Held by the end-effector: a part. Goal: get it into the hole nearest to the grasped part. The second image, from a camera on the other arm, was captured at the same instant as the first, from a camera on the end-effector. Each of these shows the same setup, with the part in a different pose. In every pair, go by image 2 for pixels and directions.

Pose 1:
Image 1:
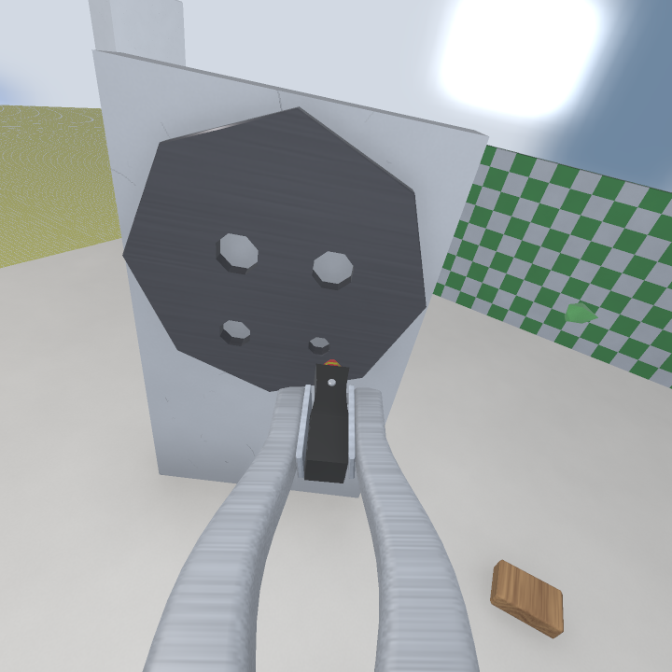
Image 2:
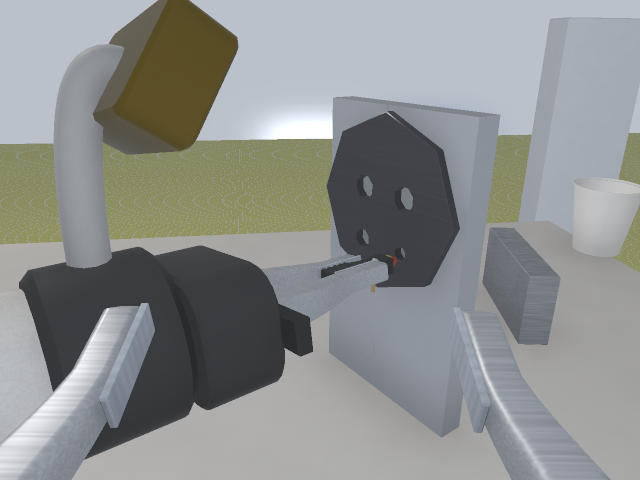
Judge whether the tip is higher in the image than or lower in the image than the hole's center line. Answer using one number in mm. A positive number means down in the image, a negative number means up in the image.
2.2

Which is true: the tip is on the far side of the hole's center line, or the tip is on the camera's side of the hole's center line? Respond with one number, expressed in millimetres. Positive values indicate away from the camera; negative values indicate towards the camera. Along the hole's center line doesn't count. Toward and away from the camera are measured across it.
-4.3

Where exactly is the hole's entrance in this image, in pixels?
[399, 254]

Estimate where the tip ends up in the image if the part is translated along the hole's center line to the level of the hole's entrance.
[406, 256]

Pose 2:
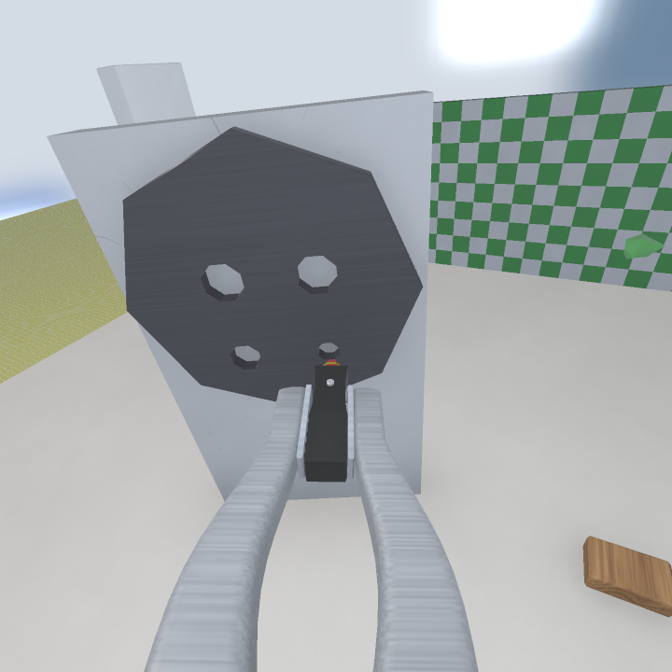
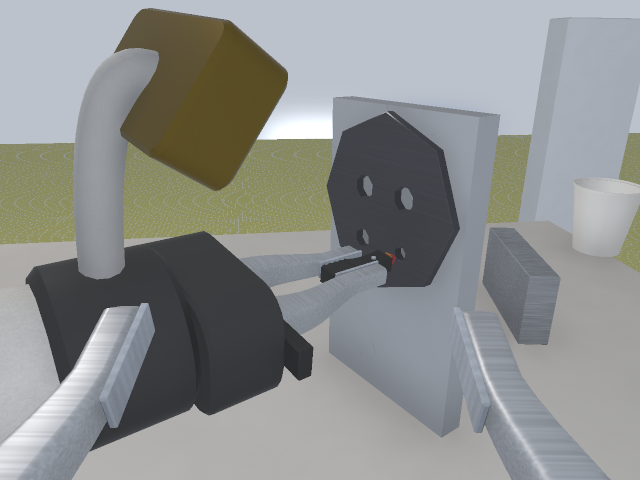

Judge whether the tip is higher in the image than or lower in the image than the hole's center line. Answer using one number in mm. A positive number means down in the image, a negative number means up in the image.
0.8

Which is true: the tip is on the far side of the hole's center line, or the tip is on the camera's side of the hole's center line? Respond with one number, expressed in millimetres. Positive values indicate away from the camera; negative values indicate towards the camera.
-1.3

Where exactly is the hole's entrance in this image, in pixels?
[399, 254]

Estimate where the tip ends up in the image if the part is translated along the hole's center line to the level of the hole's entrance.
[401, 255]

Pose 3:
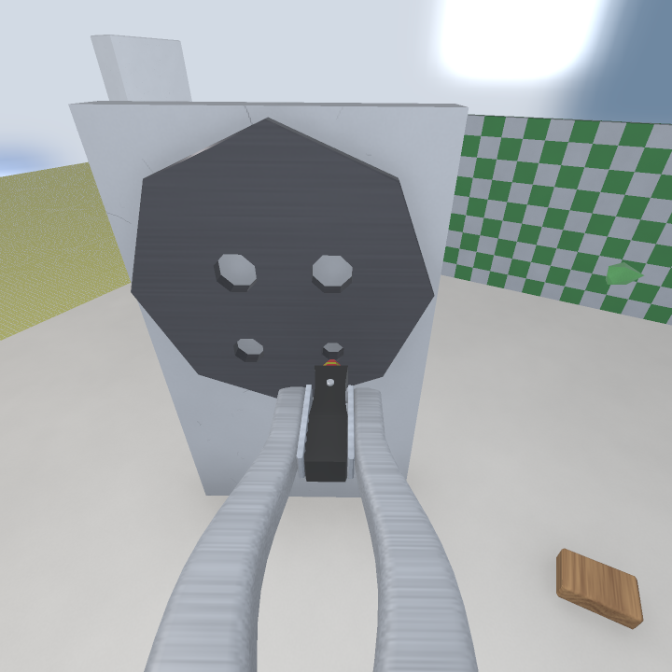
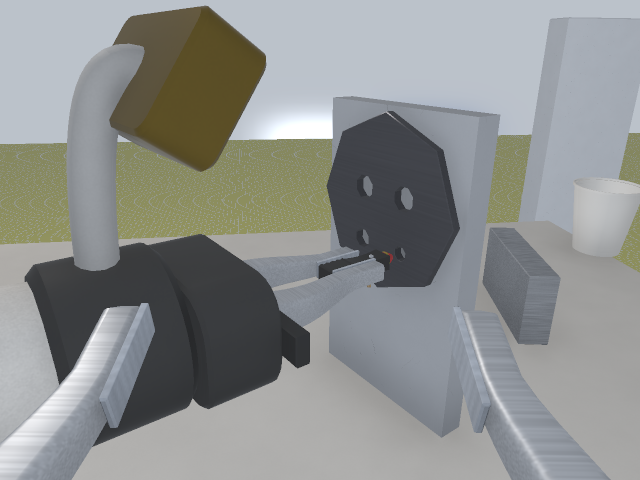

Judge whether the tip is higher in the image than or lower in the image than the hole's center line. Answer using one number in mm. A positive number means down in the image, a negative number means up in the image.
0.0

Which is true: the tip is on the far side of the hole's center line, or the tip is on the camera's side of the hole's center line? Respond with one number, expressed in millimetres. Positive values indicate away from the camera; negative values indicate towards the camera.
0.0

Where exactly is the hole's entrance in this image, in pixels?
[399, 254]

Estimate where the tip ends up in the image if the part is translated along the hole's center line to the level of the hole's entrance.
[399, 254]

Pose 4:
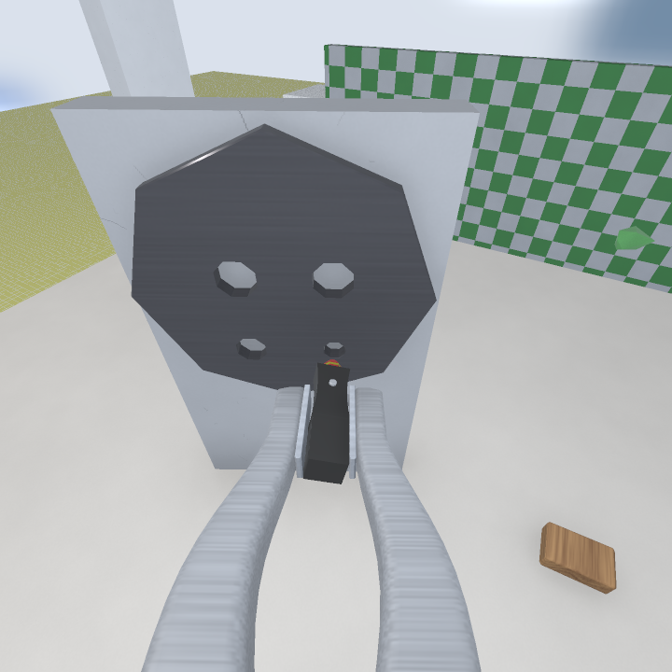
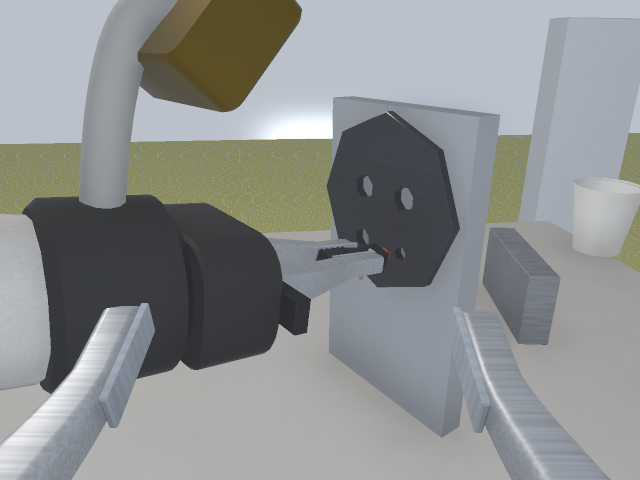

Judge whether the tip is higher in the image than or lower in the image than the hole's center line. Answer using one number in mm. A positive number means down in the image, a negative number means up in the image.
-1.7

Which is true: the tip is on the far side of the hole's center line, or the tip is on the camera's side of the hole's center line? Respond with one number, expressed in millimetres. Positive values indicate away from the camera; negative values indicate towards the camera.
-0.5

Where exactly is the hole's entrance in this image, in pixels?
[399, 254]

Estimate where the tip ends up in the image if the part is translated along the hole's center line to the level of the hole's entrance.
[399, 250]
